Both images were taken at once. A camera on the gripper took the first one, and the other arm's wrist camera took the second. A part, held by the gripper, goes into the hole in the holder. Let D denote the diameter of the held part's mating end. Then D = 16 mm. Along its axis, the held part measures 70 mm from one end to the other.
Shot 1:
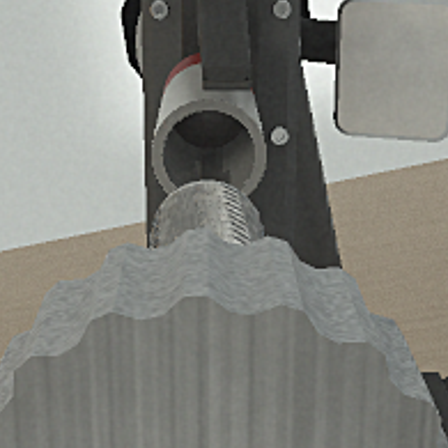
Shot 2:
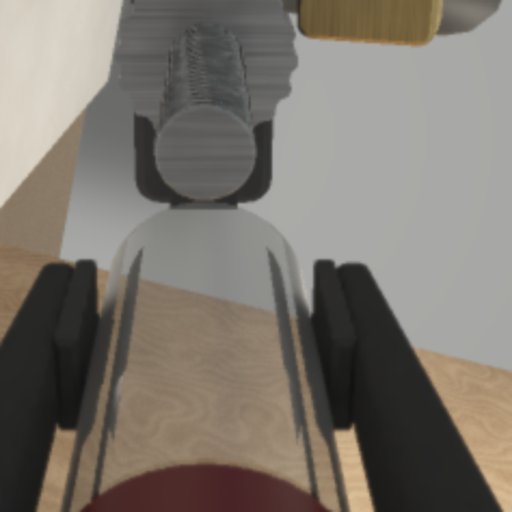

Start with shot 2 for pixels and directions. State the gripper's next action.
It's lined up and straight, so push it straight in.

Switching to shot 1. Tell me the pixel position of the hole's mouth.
[208, 155]

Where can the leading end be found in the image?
[207, 231]

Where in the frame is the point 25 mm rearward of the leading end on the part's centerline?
[207, 299]

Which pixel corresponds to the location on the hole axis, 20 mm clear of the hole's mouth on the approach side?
[209, 186]

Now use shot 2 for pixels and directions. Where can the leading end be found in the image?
[205, 154]

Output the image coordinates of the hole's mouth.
[205, 291]

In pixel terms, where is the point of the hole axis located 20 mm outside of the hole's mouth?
[205, 214]

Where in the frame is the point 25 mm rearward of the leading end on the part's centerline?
[205, 104]

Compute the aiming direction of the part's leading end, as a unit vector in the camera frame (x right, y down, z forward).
[0.00, 0.34, -0.94]

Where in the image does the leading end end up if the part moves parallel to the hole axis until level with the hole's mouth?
[205, 294]

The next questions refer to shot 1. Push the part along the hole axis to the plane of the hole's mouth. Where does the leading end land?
[206, 155]

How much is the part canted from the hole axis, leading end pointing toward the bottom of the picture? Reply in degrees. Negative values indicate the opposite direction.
0.3

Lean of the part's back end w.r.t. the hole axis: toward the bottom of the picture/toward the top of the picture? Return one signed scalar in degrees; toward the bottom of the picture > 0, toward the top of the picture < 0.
-0.3
